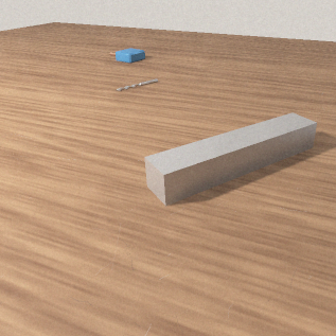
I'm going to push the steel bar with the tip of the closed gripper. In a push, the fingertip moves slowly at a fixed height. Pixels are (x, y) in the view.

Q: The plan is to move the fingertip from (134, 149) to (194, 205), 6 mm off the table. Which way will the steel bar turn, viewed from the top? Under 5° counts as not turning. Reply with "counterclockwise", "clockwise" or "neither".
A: counterclockwise
